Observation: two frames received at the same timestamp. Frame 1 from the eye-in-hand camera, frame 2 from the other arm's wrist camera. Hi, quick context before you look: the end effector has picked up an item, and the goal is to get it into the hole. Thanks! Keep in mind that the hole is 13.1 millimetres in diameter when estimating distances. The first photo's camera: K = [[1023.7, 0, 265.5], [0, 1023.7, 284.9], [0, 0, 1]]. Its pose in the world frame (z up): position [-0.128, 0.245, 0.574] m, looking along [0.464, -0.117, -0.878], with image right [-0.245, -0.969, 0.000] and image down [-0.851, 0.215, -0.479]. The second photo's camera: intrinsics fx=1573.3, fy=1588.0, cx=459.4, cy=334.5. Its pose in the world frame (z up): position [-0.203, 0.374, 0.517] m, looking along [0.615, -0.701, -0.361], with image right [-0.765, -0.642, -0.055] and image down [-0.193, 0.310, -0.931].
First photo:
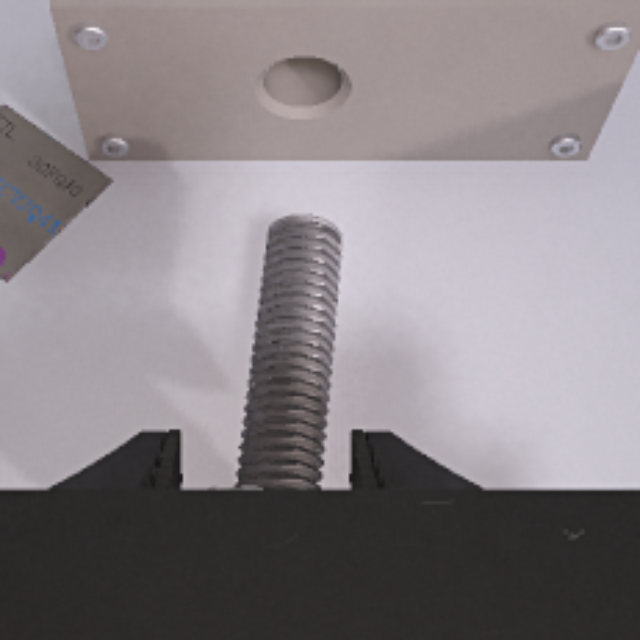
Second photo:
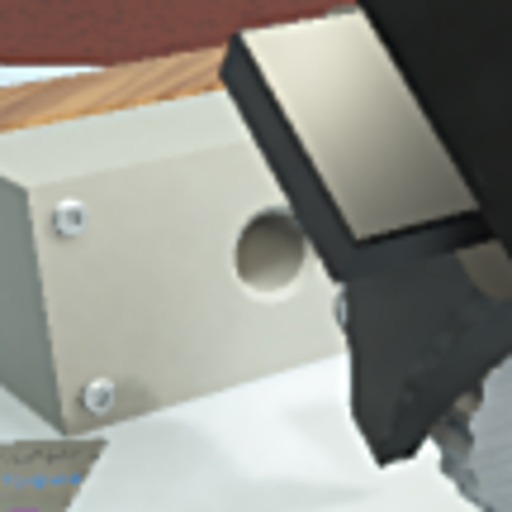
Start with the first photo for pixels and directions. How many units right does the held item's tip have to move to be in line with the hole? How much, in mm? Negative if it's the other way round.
+0.1
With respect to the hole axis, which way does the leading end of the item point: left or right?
right
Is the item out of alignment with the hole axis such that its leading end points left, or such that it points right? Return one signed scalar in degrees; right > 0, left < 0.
+6
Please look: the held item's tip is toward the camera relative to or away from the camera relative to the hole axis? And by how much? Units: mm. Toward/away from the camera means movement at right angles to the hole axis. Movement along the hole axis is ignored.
away, 1.0 mm
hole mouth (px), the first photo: (302, 89)
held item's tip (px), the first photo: (305, 233)
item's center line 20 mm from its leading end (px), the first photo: (292, 350)
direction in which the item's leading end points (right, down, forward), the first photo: [0.11, -0.87, 0.48]
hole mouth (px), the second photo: (275, 254)
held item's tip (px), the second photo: (368, 303)
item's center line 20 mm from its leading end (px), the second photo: (433, 342)
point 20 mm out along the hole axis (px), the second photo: (341, 284)
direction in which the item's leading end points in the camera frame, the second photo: [-0.49, -0.28, 0.82]
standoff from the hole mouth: 27.5 mm
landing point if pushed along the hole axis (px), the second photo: (276, 260)
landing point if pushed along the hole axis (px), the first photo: (302, 93)
